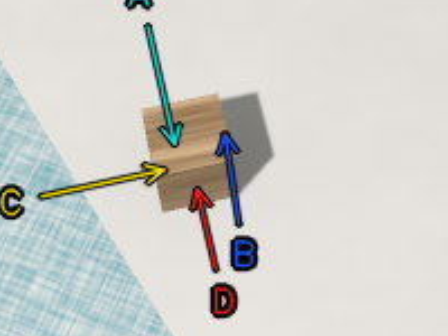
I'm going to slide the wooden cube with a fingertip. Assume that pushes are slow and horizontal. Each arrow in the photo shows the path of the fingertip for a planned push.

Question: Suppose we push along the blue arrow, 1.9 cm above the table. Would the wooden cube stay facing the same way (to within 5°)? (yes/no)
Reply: no
